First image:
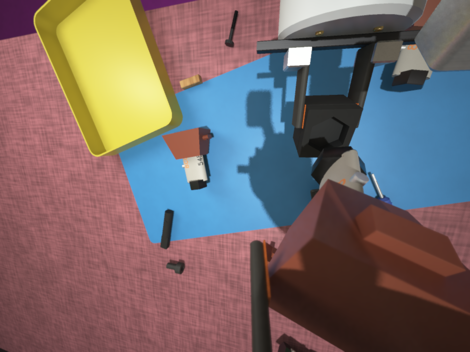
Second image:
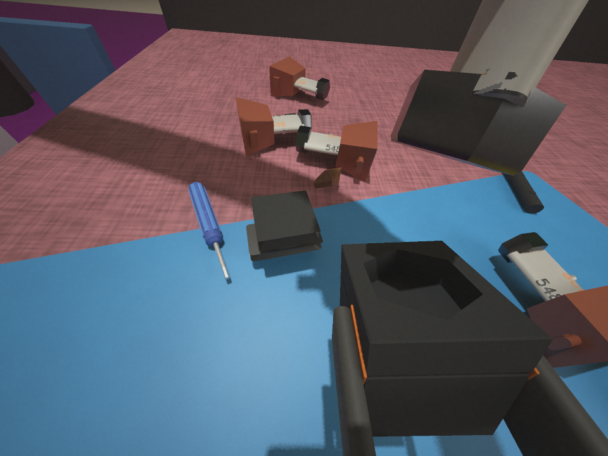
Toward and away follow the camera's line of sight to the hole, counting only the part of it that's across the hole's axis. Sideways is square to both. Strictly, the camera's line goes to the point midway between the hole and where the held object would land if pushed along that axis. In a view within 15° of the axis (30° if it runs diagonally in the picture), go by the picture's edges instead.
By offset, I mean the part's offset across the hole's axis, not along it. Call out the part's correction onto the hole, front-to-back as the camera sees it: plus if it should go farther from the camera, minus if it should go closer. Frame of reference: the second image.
-4 mm

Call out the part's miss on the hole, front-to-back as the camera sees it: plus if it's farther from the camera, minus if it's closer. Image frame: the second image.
+4 mm

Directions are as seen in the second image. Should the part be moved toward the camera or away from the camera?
toward the camera

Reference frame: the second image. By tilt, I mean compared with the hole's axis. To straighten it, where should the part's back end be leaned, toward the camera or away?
It should be leaned toward the camera.

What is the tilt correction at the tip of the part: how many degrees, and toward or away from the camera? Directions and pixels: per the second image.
9° away from the camera

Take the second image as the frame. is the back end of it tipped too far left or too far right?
right
